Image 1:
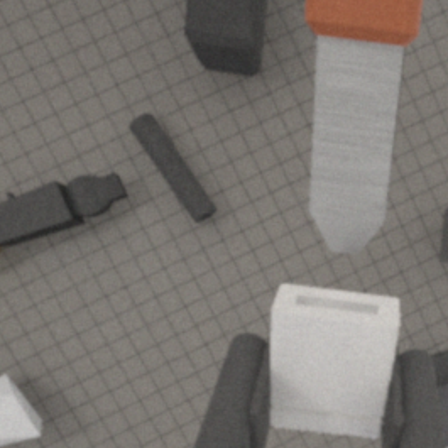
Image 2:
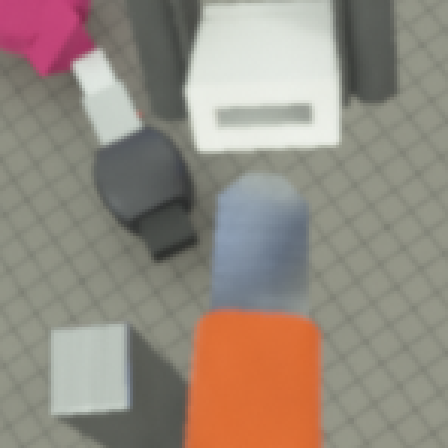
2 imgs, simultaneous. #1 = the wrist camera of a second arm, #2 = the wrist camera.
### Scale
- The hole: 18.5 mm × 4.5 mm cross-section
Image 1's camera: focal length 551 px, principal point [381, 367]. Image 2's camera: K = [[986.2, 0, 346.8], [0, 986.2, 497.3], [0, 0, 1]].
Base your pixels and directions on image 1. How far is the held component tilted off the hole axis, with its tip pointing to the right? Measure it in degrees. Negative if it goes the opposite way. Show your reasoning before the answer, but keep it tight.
Tip at [344, 252]
30 mm back along its center line: [356, 101]
If it were straight, that would be at [359, 104]
The difference has a component of 2.4 px to the left
At about 5.27 px/mm, that's 2.4 / 5.27 = 0.5 mm
Its rear end leans asin(0.5 / 30) = 1° that way, so its tip points to the right
Final answer: +1
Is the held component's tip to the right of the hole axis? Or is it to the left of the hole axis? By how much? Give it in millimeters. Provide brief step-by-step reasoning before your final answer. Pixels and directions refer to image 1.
Tip at [344, 252], hole at [338, 304]
Gap along the axis ≈ 9.8 mm
Pushed straight in, it lands at [340, 291]
Its miss has a component of 1.4 px to the right
Scale that way ≈ 4.46 px/mm
Offset = 1.4 / 4.46 = 0.3 mm
Final answer: 0.3 mm right
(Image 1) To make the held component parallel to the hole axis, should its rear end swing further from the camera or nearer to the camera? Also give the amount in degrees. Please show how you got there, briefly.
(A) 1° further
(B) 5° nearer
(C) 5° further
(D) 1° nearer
If it were straight, the held component would be seen about 67° from end-on
It's seen about 72° from end-on
Its rear end leans 72 - 67 = 5° further from the camera, so its tip points nearer to the camera
Final answer: B
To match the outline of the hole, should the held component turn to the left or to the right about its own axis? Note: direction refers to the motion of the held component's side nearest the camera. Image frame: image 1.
right
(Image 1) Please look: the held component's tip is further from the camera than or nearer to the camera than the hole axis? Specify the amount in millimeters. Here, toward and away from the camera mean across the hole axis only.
6.2 mm further
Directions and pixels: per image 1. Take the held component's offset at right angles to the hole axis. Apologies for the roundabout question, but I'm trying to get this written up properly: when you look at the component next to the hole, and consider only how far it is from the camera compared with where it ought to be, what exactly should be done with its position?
Move it closer to the camera
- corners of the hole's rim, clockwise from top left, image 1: [297, 294], [379, 305], [379, 314], [294, 304]
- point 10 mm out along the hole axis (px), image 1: [342, 263]
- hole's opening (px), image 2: [263, 116]
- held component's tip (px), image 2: [264, 175]
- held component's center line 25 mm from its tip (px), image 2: [260, 269]
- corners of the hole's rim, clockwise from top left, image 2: [212, 107], [312, 102], [314, 124], [216, 129]
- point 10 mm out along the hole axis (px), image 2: [260, 145]
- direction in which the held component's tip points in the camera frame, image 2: [-0.02, -0.83, 0.56]
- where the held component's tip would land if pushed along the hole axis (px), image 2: [267, 146]
